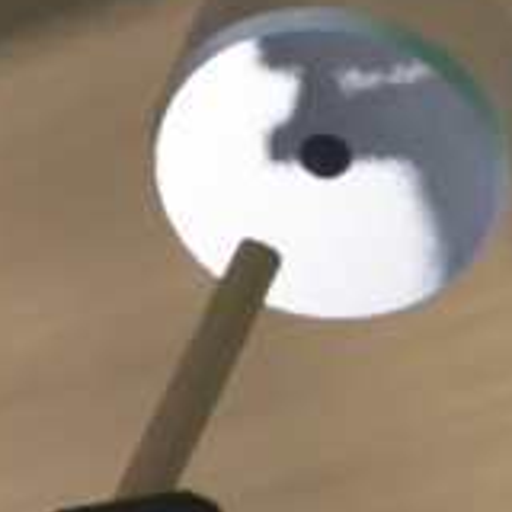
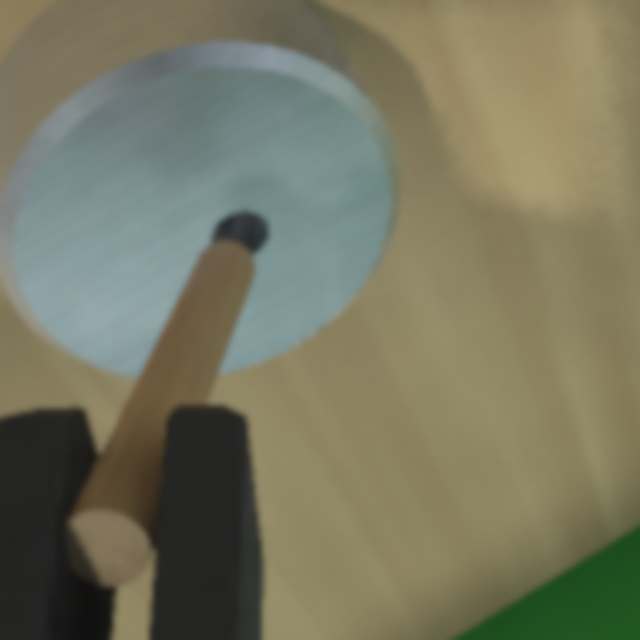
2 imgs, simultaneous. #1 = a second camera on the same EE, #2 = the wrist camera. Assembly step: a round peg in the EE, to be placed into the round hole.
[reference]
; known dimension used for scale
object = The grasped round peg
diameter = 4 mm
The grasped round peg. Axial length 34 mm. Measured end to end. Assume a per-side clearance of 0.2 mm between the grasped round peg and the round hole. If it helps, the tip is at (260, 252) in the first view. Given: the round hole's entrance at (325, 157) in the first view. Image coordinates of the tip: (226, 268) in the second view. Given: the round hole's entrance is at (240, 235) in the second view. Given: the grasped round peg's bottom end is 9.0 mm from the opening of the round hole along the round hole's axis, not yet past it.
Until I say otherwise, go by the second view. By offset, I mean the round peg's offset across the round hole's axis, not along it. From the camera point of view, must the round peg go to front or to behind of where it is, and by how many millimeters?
To behind, 4.8 mm
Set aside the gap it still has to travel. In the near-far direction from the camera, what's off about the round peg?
It's too near the camera.
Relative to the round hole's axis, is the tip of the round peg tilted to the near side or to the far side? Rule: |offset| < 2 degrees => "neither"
Far side
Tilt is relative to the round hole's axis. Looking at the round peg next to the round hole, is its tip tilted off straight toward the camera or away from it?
Its tip is tilted off away from the camera.
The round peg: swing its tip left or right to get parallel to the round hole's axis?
Left
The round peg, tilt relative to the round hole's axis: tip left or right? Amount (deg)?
15 degrees right
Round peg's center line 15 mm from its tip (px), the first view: (184, 410)
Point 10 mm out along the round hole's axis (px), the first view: (304, 227)
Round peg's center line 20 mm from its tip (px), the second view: (167, 402)
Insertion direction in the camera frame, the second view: [-0.28, -0.78, 0.57]
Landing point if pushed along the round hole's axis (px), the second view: (199, 195)
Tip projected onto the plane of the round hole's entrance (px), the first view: (280, 189)
